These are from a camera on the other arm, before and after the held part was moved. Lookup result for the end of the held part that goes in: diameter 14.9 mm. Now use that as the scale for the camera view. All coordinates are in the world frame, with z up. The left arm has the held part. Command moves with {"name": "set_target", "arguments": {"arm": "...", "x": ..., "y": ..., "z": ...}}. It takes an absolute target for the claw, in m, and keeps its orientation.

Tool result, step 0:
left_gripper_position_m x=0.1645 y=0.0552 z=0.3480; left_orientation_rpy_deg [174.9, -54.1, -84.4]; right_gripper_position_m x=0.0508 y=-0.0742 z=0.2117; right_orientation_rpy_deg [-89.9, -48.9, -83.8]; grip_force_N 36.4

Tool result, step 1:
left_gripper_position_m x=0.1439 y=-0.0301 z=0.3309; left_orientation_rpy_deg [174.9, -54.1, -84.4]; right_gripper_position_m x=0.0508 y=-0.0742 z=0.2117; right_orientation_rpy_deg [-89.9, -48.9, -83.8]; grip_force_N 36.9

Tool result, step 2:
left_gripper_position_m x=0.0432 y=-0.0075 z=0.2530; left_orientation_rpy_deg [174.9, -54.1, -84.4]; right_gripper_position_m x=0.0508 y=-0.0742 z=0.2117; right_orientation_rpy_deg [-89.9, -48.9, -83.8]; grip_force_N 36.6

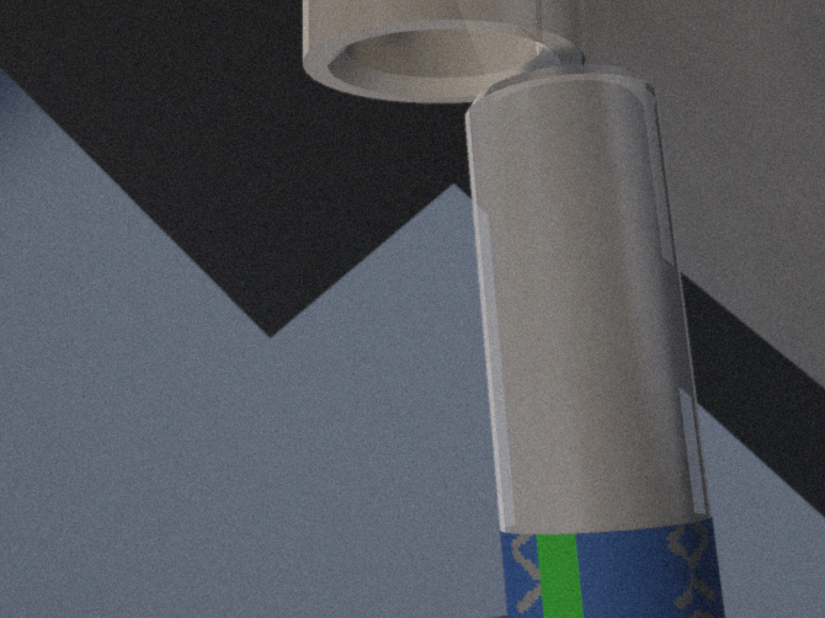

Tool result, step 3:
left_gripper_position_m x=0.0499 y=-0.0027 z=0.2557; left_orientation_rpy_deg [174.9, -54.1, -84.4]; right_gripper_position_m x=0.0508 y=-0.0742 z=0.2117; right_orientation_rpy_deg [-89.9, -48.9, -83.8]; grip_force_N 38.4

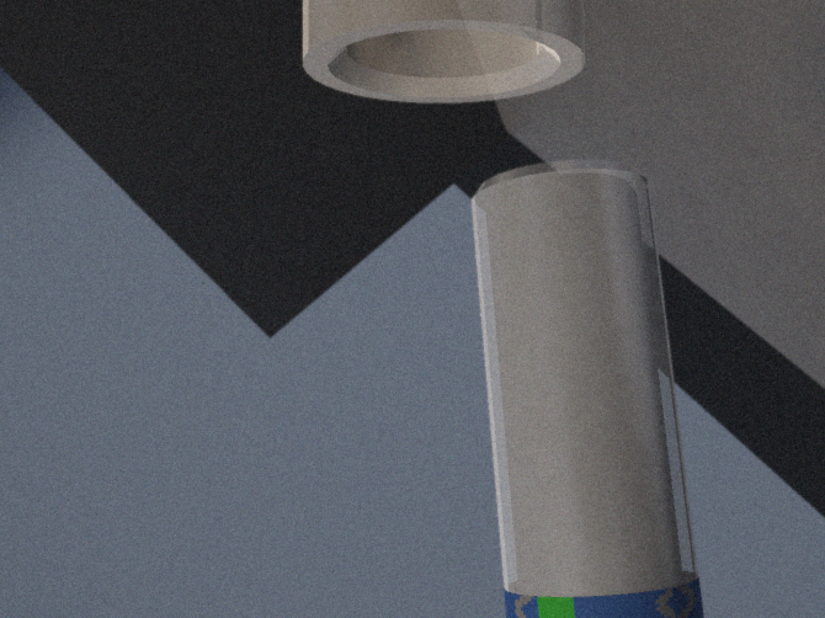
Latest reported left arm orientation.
[174.9, -54.1, -84.4]
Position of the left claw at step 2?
x=0.0432 y=-0.0075 z=0.2530
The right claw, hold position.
{"name": "set_target", "arguments": {"arm": "right", "x": 0.0508, "y": -0.0742, "z": 0.2117}}
